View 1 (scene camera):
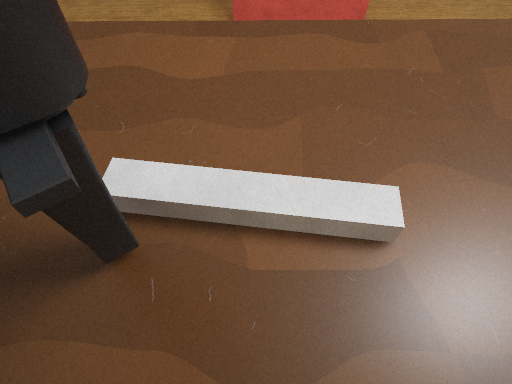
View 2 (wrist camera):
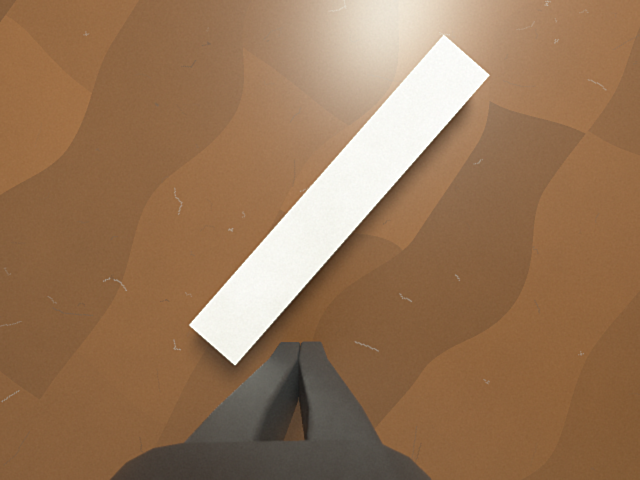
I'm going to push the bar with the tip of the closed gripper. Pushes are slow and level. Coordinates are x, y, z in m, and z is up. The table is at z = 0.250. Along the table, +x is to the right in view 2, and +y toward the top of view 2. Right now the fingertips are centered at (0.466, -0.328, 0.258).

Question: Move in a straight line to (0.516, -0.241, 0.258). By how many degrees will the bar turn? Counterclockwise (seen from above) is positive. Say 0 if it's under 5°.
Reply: 0

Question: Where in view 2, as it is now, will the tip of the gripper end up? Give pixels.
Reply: (415, 162)

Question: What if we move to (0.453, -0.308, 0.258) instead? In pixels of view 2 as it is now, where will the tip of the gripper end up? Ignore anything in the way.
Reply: (272, 316)

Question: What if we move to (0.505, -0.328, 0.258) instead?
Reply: (390, 361)

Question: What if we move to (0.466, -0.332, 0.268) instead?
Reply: (299, 380)
